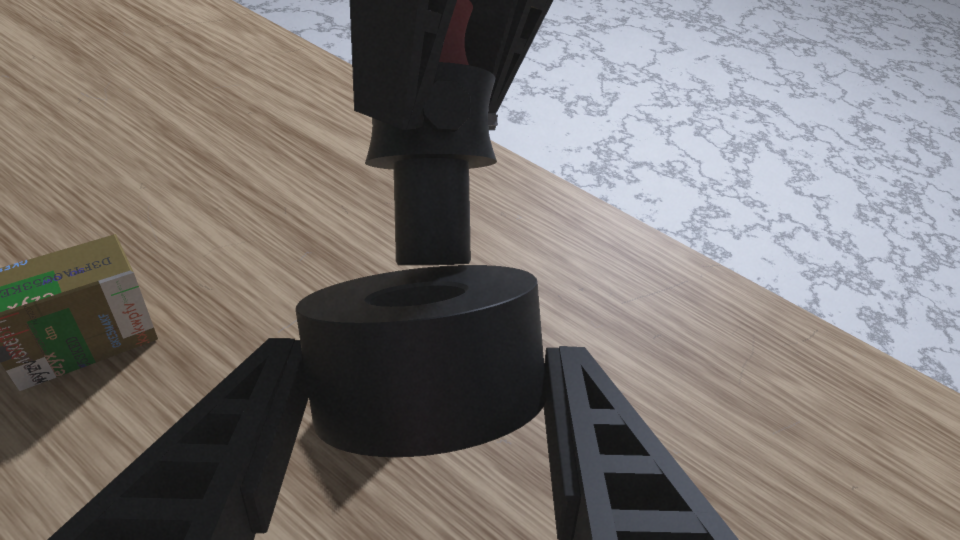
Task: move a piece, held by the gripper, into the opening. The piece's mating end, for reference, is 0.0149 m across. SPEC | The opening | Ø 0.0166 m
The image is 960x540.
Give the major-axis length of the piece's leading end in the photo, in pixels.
71
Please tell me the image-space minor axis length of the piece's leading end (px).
2
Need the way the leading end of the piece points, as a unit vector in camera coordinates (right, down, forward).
[0.02, 1.00, 0.04]
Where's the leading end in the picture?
[433, 264]
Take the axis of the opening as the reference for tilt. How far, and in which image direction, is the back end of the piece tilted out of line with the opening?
5.2° to the right
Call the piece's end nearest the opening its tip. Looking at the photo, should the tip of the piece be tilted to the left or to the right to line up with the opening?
To the right.
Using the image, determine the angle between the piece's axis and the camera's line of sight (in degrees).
88.5
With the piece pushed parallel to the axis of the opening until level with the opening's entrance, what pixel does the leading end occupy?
[434, 271]
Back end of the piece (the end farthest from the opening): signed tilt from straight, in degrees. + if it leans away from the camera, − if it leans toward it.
8.4°
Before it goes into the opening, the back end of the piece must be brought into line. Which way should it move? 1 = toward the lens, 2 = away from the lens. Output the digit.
1
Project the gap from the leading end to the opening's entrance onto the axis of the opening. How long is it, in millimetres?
1 mm
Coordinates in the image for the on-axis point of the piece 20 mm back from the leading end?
[431, 163]
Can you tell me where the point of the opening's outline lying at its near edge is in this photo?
[417, 304]
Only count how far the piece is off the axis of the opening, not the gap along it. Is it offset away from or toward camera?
Away
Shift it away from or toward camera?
Toward
